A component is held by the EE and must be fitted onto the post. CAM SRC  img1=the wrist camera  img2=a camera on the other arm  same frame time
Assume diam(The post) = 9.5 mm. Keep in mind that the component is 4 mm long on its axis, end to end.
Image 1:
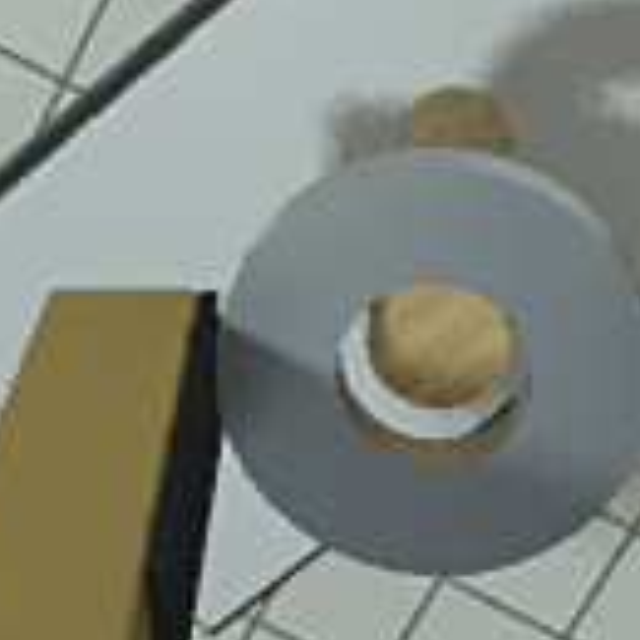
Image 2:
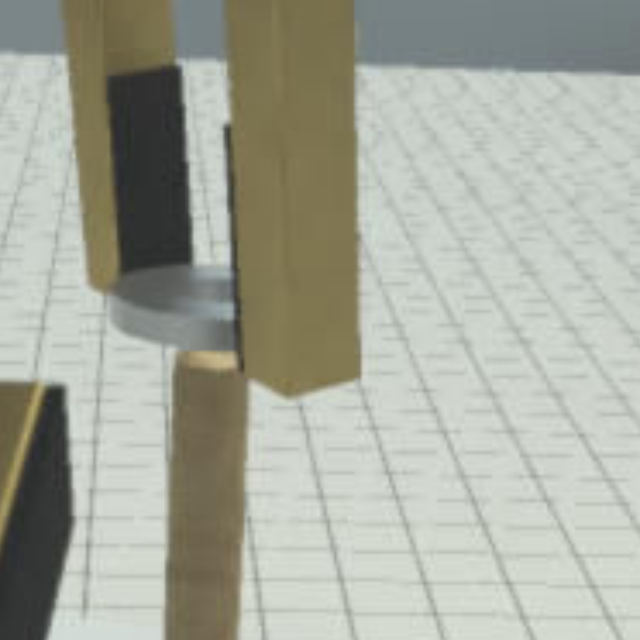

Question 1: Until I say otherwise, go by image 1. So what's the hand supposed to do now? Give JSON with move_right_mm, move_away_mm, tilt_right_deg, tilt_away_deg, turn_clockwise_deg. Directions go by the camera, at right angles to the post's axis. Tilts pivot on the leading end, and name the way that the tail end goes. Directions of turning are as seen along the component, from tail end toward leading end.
{"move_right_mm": 0.0, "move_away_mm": 1.2, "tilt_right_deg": 0, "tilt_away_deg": 0, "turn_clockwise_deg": 0}
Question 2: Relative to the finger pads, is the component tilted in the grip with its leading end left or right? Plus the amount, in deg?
Right, 2°
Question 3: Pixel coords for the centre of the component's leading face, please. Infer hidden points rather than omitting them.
(435,351)
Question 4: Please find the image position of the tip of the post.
(437,342)
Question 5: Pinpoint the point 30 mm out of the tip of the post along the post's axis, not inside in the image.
(418,558)
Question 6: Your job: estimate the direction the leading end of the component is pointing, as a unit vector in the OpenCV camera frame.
[0.10, -0.28, 0.96]
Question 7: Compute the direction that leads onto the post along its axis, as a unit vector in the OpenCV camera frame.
[0.09, -0.28, 0.96]
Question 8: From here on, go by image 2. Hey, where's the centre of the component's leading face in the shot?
(222,323)
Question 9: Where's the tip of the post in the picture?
(212,358)
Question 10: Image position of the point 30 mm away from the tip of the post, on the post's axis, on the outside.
(221,115)
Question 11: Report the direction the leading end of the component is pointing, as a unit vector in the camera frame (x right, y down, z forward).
[-0.04, 0.98, 0.19]
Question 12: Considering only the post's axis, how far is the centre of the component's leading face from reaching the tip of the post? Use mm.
4.4 mm
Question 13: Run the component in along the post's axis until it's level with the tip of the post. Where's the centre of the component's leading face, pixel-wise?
(220,357)
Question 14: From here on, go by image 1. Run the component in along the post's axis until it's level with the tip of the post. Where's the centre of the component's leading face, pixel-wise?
(438,326)
